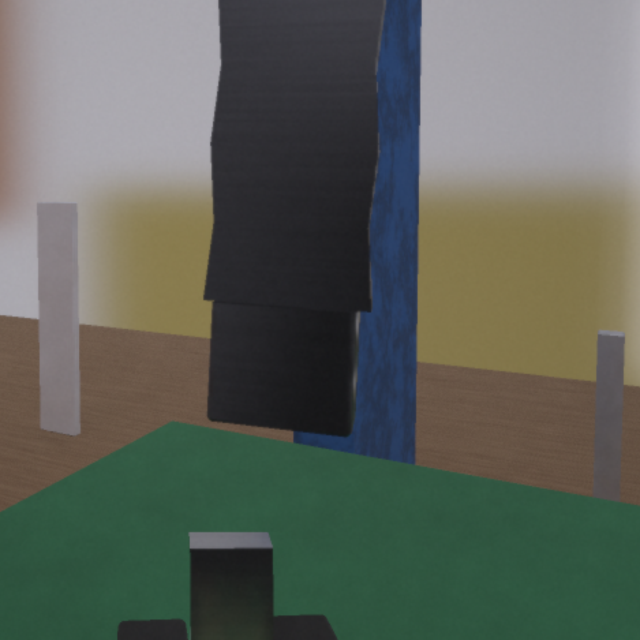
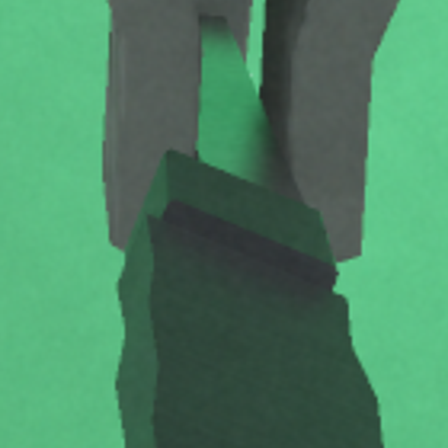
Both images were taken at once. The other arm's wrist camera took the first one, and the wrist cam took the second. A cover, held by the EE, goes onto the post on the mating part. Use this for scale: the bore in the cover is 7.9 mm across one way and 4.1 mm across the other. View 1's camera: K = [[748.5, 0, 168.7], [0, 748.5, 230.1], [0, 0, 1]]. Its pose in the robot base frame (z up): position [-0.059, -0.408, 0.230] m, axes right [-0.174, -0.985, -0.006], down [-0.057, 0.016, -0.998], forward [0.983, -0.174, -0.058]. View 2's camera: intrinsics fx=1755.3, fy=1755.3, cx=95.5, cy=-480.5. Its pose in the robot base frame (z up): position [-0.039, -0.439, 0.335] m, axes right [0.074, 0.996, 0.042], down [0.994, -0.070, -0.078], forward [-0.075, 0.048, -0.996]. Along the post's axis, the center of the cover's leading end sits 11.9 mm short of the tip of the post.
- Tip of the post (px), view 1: (229, 540)
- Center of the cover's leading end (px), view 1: (283, 418)
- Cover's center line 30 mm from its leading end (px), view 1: (299, 69)
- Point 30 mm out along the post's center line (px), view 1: (226, 209)
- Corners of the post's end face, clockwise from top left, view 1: (189, 532), (267, 531), (273, 547), (189, 548)
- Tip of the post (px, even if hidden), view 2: (256, 227)
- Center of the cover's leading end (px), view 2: (223, 231)
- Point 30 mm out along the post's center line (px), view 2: (323, 423)
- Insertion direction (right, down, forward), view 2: [-0.04, 0.02, 1.00]
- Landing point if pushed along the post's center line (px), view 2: (205, 171)
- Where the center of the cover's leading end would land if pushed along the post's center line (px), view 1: (284, 558)

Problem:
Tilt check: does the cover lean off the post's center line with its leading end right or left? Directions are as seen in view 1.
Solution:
Left

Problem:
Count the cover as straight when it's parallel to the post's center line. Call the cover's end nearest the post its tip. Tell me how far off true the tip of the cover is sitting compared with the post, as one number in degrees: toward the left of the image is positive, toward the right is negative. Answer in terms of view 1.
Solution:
3.2°

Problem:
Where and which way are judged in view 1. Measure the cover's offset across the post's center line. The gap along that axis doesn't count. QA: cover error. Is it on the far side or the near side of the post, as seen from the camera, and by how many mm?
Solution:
Near side, 3.4 mm

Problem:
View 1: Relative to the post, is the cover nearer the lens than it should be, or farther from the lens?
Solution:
Nearer

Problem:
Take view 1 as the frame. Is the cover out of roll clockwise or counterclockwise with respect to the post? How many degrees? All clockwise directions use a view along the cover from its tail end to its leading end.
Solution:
Clockwise, 16.1°

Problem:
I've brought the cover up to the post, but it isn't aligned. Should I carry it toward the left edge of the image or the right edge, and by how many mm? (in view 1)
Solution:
The left edge, 4.7 mm

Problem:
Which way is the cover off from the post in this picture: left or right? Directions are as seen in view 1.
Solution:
right
